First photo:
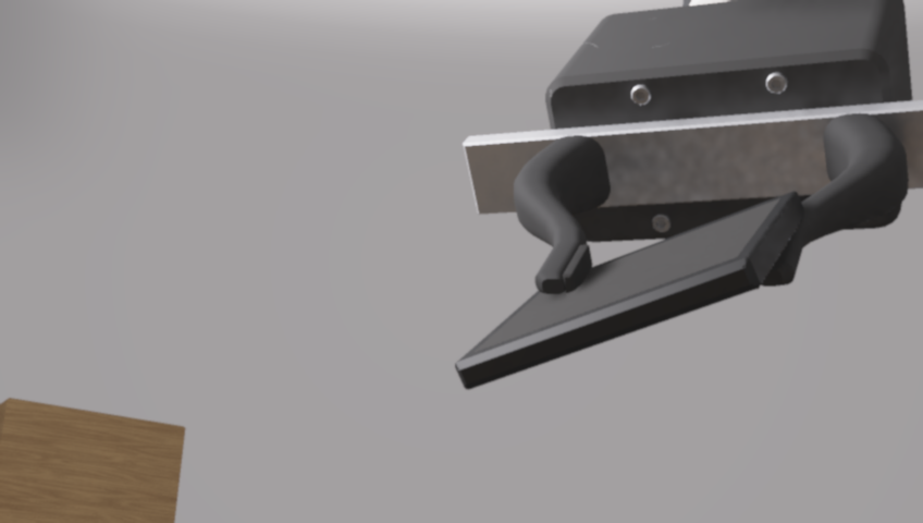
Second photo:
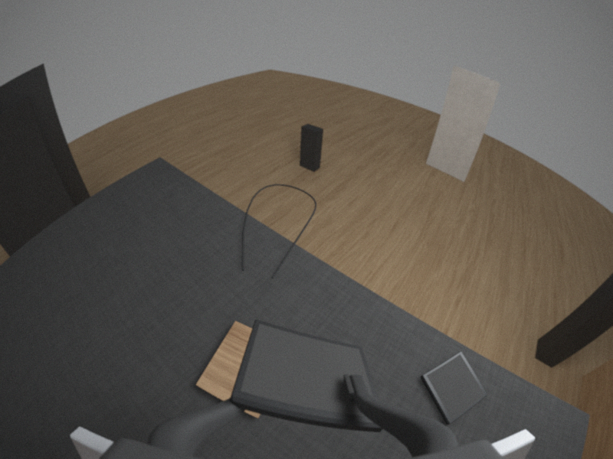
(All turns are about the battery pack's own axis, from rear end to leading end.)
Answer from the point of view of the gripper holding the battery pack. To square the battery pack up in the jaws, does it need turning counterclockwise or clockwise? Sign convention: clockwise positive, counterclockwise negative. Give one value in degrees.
-17.6
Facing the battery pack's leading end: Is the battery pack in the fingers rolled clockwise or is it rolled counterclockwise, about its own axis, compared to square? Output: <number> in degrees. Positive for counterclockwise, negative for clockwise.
17.6
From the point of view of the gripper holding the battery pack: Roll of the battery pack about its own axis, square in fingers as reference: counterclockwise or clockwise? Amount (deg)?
Clockwise, 17.6°
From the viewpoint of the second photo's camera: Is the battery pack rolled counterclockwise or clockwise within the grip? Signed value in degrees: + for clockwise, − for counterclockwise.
17.6
